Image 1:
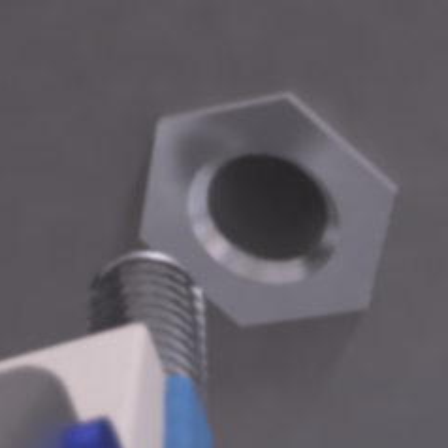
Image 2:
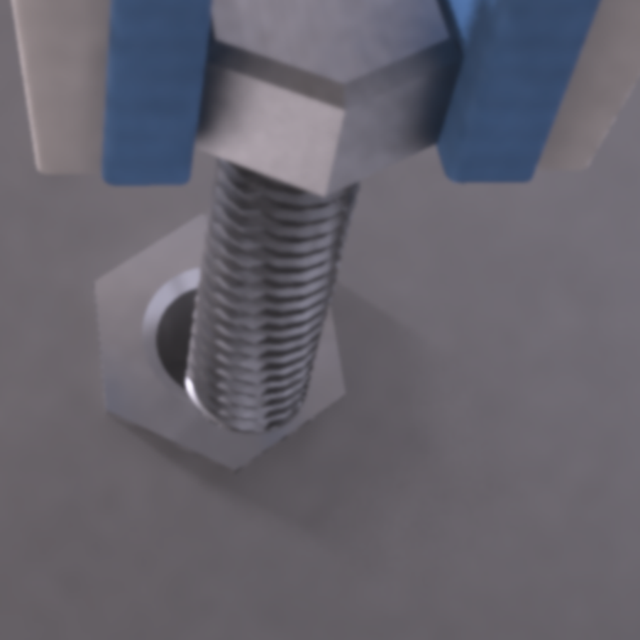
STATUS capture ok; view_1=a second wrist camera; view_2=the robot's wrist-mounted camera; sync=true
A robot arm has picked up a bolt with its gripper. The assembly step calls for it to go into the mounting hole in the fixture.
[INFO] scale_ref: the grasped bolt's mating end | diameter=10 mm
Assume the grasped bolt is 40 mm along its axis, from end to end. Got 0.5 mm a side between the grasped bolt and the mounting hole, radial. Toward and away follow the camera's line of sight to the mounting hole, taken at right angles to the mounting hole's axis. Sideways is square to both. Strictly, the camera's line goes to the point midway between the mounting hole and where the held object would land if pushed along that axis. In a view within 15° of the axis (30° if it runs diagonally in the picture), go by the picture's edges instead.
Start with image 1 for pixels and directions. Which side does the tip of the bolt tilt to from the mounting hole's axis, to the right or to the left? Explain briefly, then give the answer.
Tip at (145, 299)
10 mm back along its center line: (142, 371)
If it were straight, that would be at (105, 376)
The difference has a component of 31.3 px to the right
At about 12.95 px/mm, that's 31.3 / 12.95 = 2.4 mm
Its back end leans asin(2.4 / 10) = 14° that way, so its tip points to the left
=> Left
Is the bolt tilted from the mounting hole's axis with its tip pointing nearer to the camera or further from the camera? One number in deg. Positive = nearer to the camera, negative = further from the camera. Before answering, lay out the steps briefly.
Tip at (145, 299)
10 mm back along its center line: (142, 371)
If it were straight, that would be at (105, 376)
The difference has a component of 17.6 px nearer to the camera
At about 9.71 px/mm, that's 17.6 / 9.71 = 1.8 mm
Its back end leans asin(1.8 / 10) = 10° that way, so its tip points further from the camera
=> -10
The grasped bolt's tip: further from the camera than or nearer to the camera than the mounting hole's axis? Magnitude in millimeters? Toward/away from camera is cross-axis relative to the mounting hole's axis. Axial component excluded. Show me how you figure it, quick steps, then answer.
Image 1: tip at (145, 299), mounting hole at (262, 216)
Image 2: tip at (245, 386), mounting hole at (217, 336)
Let g be the gap along the axis, d the offset away from image 1's camera, and s the offset to the right in image 1
s ≈ -5.9 mm
In image 1 it looks 10.3 mm out along the axis: 0.59 g + 0.8 d + 0.03 s = 10.3
In image 2 it looks 3.3 mm across the axis (right is positive): 0.95 d + 0.32 s = 3.3
Solving: g = 10.4 mm, d = 5.5 mm
=> Further, 5.5 mm
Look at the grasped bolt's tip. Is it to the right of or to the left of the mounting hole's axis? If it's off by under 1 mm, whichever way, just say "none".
Left
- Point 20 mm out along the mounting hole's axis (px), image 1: (197, 362)
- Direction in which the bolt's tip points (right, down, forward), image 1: [-0.01, -0.32, 0.95]
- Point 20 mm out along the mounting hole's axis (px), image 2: (247, 247)
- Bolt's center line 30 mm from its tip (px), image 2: (298, 117)
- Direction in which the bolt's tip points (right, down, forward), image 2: [-0.01, 0.69, 0.72]
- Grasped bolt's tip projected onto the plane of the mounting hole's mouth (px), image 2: (229, 422)
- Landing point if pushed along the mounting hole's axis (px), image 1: (181, 231)
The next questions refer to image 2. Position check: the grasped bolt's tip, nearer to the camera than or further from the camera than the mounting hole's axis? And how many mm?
Nearer, 7.2 mm
